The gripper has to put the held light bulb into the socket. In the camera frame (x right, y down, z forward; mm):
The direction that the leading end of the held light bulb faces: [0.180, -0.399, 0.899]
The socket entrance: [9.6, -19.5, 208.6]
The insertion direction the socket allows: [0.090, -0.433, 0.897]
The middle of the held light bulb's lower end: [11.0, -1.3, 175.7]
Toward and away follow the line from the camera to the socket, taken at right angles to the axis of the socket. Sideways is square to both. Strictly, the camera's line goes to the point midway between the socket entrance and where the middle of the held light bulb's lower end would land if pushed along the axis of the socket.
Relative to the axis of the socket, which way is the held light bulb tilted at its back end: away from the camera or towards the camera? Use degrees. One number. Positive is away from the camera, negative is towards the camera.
-1

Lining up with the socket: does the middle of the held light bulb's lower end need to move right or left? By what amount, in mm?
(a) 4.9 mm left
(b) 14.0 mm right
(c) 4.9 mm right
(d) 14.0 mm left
a

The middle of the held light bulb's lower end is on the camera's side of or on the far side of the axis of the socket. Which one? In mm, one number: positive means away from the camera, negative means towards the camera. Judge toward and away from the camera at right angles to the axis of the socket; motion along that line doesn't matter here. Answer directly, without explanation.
1.8

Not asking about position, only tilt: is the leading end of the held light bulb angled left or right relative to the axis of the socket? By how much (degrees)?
Right, 5 degrees
